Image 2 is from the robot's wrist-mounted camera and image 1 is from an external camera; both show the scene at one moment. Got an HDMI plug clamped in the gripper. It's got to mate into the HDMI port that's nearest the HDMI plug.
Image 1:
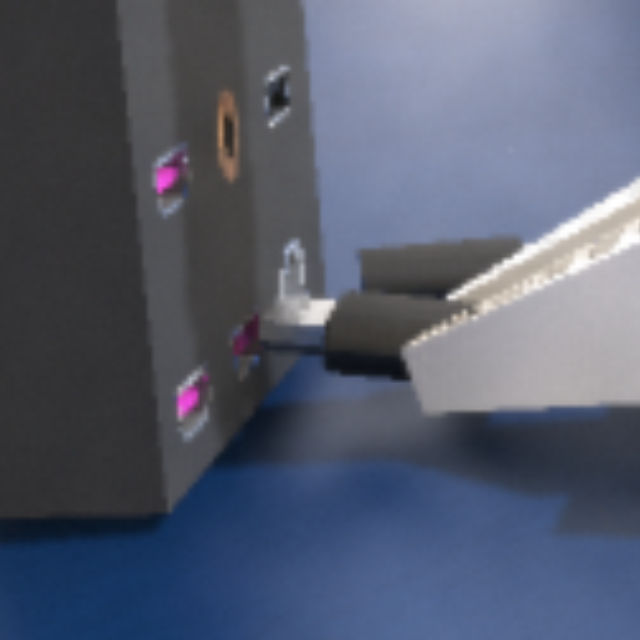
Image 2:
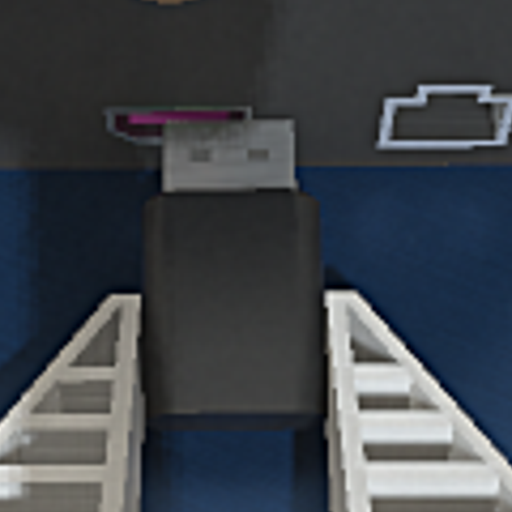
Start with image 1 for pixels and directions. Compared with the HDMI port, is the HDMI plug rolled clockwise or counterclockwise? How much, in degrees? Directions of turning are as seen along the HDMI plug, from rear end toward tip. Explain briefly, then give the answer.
Across its tip, its midline runs from [266, 341] to [268, 307]
Matched to the HDMI port, that would run from [266, 341] to [268, 307]
So it's rolled about 0°
Final answer: 0°
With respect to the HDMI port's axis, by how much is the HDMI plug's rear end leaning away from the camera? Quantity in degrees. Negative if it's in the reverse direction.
3
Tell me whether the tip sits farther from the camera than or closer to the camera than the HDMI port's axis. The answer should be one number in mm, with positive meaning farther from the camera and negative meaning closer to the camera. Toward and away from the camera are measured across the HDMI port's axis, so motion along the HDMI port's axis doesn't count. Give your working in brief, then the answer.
Image 1: tip at [267, 324], HDMI port at [247, 345]
Image 2: tip at [228, 129], HDMI port at [179, 125]
Let g be the gap along the axis, d the offset away from image 1's camera, and s the offset downward in image 1
s ≈ -2.6 mm
In image 1 it looks 2.7 mm out along the axis: 0.97 g + 0.23 d = 2.7
In image 2 it looks 5.5 mm across the axis (right is positive): 0.98 d - 0.17 s = 5.5
Solving: g = 1.6 mm, d = 5.2 mm
Final answer: 5.2
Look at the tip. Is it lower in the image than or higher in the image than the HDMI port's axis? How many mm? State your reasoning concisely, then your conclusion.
Tip at [267, 324], HDMI port at [247, 345]
Gap along the axis ≈ 1.6 mm
Pushed straight in, it lands at [255, 324]
Its miss has a component of 20.1 px up in the image
Scale that way ≈ 7.79 px/mm
Offset = 20.1 / 7.79 = 2.6 mm
Final answer: 2.6 mm higher
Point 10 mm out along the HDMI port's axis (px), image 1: [323, 342]
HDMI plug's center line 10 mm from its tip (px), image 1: [342, 331]
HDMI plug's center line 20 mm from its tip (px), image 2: [232, 299]
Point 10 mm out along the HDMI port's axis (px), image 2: [178, 200]
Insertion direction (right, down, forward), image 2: [0.00, -0.87, 0.49]
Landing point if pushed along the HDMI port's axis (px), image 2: [228, 117]
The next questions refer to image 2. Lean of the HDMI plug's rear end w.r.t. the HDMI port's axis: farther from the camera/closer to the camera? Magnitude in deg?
8° farther
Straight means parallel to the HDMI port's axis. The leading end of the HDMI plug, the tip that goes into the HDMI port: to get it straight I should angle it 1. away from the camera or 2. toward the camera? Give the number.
1
